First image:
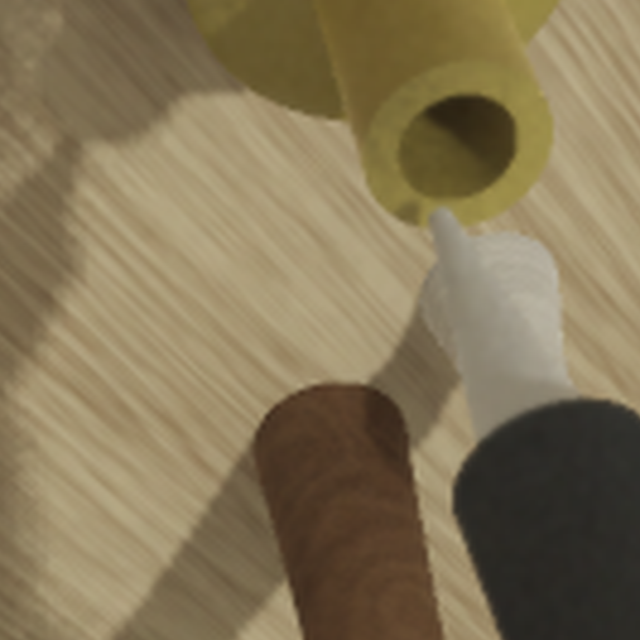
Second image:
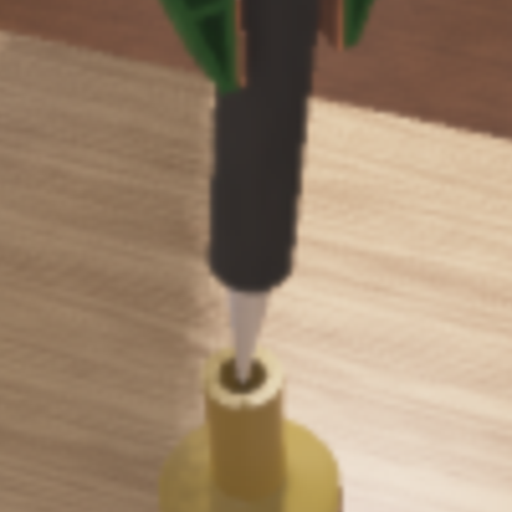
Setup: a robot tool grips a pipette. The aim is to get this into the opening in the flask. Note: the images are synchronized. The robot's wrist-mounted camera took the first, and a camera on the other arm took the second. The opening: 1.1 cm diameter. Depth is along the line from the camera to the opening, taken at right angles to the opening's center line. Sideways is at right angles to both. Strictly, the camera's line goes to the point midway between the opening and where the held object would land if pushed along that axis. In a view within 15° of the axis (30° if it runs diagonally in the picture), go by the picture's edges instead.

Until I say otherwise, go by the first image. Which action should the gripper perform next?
Swing the pipette's back end 3 deg left and 4 deg toward the camera, pivoting on its leading end. Move the pipette 3.4 mm right and 3.0 mm toward the camera. Then push it straight in.
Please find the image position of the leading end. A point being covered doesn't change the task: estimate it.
(440, 217)
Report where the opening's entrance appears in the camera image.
(457, 148)
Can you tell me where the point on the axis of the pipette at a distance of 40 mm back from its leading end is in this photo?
(573, 522)
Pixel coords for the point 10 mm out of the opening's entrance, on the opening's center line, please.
(479, 209)
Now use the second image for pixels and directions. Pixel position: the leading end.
(242, 377)
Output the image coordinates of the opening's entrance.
(242, 375)
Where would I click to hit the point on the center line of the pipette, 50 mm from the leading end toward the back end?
(254, 206)
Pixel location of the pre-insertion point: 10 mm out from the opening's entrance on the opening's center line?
(240, 345)
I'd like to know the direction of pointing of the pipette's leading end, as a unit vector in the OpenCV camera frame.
[-0.10, 0.62, 0.78]
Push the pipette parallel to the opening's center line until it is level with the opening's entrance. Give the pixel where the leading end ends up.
(243, 391)
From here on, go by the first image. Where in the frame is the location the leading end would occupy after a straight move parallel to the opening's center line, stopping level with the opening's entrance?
(430, 188)
